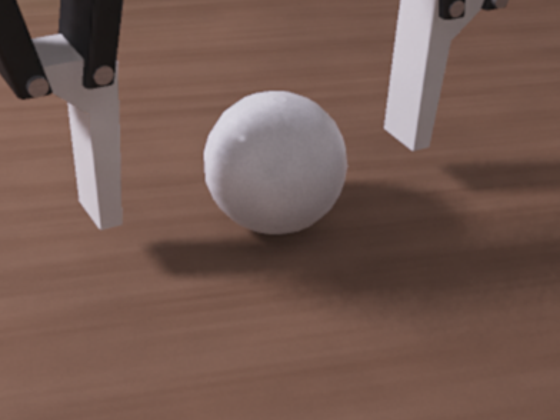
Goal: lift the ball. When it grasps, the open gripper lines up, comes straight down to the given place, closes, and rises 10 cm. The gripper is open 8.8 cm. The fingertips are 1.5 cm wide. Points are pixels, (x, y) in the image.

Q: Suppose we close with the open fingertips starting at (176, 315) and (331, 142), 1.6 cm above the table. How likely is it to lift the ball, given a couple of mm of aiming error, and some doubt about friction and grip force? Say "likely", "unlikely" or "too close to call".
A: likely
